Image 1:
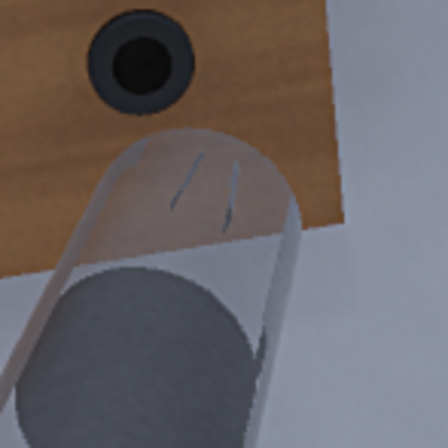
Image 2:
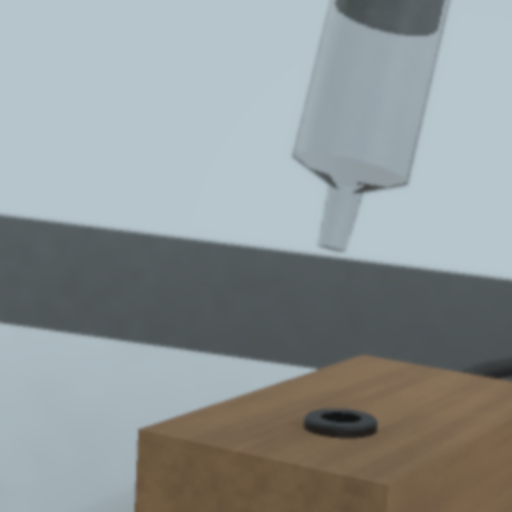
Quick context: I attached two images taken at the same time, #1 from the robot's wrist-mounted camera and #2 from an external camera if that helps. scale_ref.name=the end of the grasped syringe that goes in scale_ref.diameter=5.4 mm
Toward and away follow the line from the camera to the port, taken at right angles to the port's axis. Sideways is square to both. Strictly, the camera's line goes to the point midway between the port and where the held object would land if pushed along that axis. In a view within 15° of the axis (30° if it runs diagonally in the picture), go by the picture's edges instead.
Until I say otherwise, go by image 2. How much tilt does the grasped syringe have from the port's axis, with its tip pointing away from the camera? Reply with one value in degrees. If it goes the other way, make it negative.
-15

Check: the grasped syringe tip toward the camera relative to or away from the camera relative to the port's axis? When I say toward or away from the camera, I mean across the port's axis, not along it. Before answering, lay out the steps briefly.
Image 2: tip at [331, 248], port at [341, 417]
Image 1: tip at [216, 170], port at [142, 66]
Let g be the gap along the axis, d the offset away from image 2's camera, and s the offset to the right in image 2
s ≈ -3.2 mm
In image 2 it looks 25.1 mm out along the axis: 0.97 g + 0.26 d = 25.1
In image 1 it looks 2.9 mm across the axis (right is positive): -0.96 d - 0.27 s = 2.9
Solving: g = 26.4 mm, d = -2.1 mm
So: toward

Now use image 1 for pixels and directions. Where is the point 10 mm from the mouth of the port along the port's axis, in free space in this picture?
[154, 97]

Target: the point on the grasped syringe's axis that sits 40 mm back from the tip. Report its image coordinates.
[136, 390]

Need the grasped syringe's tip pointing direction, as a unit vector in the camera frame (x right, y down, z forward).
[0.22, -0.35, 0.91]

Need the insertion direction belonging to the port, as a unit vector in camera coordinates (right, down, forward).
[-0.08, -0.34, 0.94]

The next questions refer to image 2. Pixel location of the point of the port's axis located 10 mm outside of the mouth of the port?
[345, 354]

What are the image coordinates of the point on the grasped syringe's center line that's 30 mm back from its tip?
[376, 59]

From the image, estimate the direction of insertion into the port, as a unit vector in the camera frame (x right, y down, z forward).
[-0.08, 0.98, 0.15]

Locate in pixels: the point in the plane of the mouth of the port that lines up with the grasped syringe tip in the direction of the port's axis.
[320, 419]

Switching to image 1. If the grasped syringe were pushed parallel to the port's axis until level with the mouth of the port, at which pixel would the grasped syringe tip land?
[175, 77]

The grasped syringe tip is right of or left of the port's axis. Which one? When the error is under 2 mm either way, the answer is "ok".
right

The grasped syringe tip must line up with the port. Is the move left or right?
left
